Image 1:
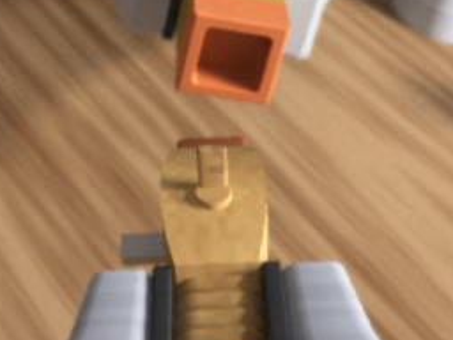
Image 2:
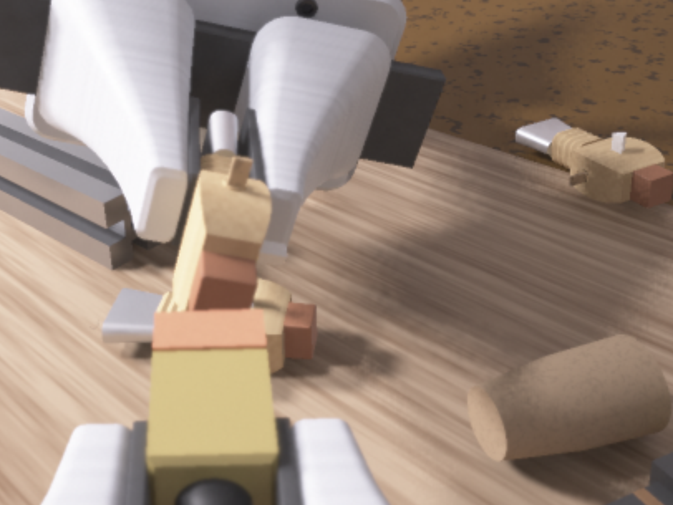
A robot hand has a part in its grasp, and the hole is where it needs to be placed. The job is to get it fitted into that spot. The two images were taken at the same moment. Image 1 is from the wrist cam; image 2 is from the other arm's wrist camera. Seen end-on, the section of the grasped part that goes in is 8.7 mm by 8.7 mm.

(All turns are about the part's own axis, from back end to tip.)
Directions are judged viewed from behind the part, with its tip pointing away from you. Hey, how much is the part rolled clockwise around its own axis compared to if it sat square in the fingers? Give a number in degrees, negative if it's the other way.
0
